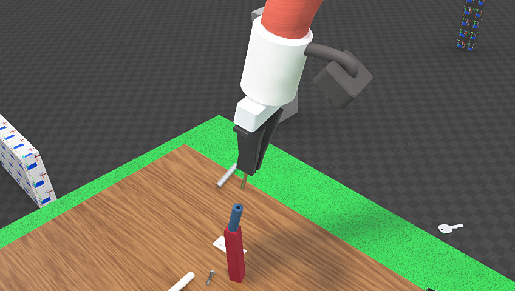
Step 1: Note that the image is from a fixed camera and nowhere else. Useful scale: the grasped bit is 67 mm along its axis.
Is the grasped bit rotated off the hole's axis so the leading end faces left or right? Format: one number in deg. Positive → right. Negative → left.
-1

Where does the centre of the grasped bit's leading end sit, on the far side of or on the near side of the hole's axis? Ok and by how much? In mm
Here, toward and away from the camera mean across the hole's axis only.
0.8 mm to the far side

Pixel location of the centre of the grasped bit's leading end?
(242, 188)

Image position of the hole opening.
(237, 207)

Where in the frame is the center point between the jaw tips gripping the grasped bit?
(248, 167)

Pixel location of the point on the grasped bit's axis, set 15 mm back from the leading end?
(244, 180)

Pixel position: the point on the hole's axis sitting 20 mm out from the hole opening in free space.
(240, 197)

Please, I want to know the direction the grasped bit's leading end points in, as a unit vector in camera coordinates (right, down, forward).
[-0.20, 0.75, 0.63]

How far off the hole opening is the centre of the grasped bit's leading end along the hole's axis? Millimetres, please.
36.5 mm

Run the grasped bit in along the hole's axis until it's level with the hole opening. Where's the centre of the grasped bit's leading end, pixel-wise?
(237, 206)

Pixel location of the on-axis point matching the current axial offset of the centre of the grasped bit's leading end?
(242, 189)
